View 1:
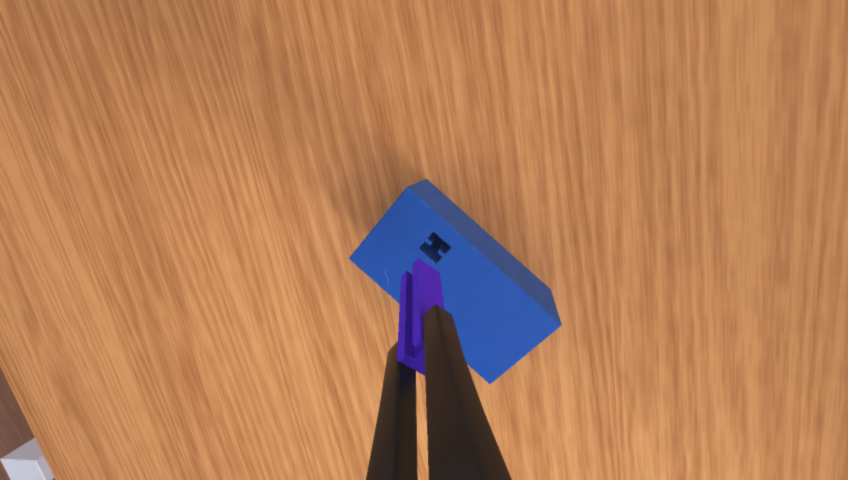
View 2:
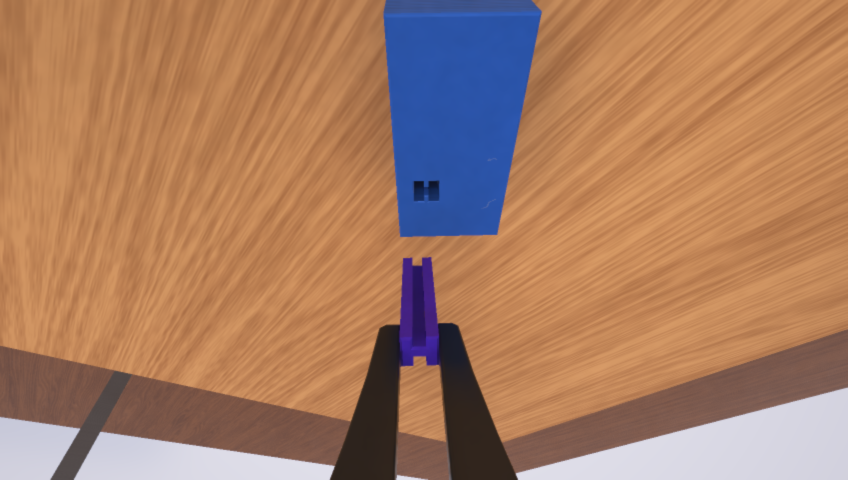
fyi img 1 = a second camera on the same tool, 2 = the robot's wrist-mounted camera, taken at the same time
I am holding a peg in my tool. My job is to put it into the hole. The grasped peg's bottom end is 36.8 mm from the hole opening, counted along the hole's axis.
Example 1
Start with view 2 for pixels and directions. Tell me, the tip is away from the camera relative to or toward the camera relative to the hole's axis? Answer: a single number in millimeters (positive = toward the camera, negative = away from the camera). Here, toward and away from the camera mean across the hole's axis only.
0.5

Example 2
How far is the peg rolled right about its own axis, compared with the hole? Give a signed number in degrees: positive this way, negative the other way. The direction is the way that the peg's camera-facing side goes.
0

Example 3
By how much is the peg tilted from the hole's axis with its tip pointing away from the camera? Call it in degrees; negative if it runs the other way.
19

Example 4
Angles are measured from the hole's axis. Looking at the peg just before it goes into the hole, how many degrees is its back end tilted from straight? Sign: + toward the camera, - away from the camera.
+19°

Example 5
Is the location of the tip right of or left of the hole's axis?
Left

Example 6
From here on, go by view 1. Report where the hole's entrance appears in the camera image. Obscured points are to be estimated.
[434, 248]

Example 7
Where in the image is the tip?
[420, 273]

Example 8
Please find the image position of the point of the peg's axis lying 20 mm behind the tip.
[422, 317]

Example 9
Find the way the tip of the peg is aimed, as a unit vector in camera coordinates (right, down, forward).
[-0.03, -0.45, 0.89]

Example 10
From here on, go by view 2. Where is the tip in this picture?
[417, 268]

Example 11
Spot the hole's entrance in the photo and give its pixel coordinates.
[426, 191]

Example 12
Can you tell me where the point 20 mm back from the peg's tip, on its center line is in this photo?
[418, 311]

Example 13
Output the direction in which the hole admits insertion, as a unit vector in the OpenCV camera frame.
[-0.03, -0.72, 0.70]

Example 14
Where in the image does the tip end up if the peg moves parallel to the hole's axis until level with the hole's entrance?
[416, 190]

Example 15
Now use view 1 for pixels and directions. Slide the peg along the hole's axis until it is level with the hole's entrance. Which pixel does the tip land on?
[441, 242]
